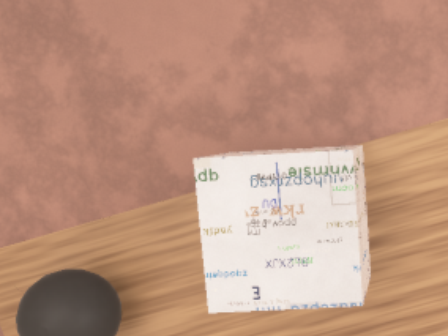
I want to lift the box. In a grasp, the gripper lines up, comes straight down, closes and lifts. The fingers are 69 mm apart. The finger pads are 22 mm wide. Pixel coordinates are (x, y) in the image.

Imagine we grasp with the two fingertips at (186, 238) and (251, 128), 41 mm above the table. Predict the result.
It slips out as the fingers close.
